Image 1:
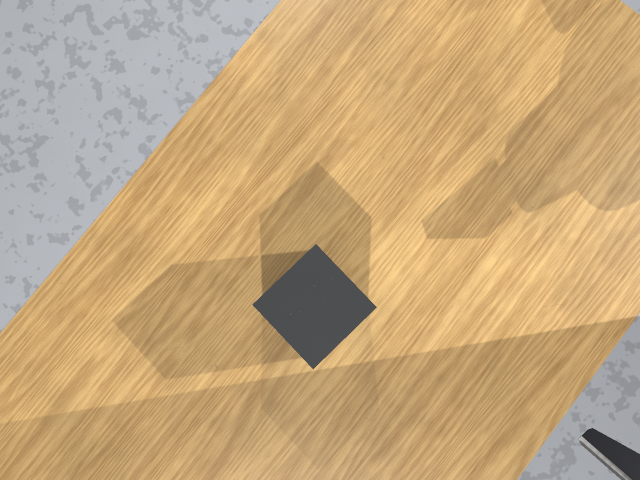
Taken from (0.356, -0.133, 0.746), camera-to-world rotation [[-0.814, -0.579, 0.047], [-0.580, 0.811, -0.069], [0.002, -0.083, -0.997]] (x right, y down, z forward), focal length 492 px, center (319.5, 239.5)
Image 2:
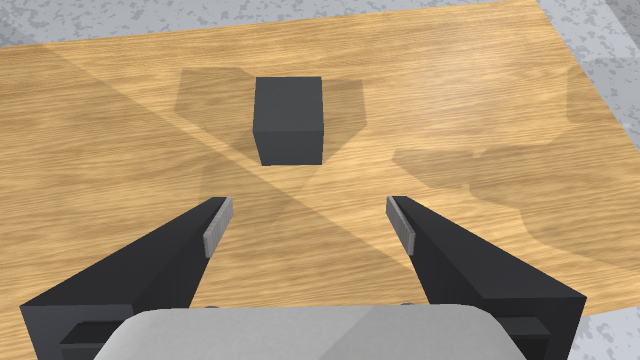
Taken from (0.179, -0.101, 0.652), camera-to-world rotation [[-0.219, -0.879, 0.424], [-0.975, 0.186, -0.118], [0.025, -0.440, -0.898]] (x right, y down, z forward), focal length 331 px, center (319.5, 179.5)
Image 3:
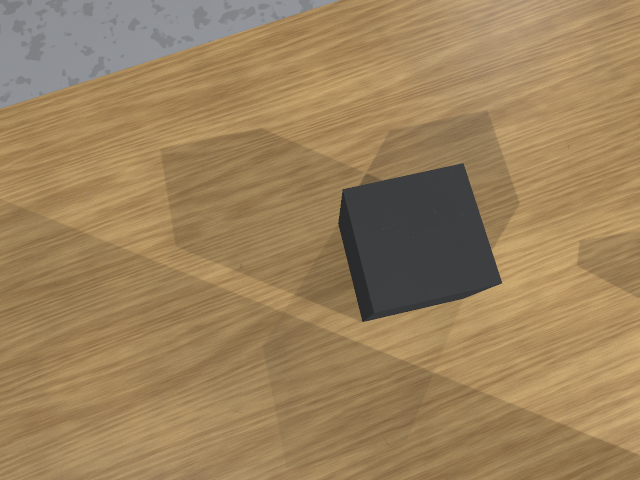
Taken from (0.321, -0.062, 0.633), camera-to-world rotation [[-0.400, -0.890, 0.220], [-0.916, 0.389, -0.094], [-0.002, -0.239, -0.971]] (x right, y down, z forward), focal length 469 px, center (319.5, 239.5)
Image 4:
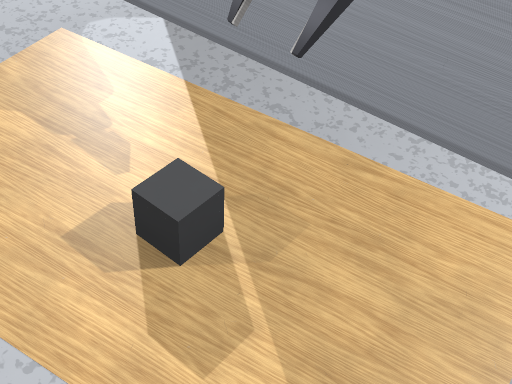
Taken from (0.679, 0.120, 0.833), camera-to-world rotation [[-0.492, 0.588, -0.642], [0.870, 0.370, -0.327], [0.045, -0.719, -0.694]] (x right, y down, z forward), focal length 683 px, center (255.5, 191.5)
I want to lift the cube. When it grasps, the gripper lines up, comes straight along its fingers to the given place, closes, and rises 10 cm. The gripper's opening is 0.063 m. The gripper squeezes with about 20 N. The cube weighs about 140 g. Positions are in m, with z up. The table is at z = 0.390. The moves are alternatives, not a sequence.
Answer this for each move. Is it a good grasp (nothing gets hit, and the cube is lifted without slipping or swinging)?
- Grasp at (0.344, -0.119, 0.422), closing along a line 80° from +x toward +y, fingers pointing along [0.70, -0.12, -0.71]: Yes.
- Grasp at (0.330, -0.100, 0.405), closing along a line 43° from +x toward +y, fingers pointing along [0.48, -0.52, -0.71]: No.
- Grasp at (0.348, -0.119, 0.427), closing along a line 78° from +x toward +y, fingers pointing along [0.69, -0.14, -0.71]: Yes.
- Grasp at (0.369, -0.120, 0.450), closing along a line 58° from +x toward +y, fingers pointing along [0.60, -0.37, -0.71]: No.
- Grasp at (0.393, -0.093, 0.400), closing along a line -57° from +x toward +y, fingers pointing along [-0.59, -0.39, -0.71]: No.
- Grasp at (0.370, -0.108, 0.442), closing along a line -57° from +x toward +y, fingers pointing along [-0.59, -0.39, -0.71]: No.
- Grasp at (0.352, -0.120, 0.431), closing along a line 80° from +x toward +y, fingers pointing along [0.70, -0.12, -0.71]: Yes.
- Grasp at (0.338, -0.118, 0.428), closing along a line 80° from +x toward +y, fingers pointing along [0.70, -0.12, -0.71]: Yes.
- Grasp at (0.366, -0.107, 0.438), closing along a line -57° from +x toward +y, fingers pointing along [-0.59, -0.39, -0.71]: No.
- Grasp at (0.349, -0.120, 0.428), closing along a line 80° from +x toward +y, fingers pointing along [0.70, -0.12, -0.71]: Yes.
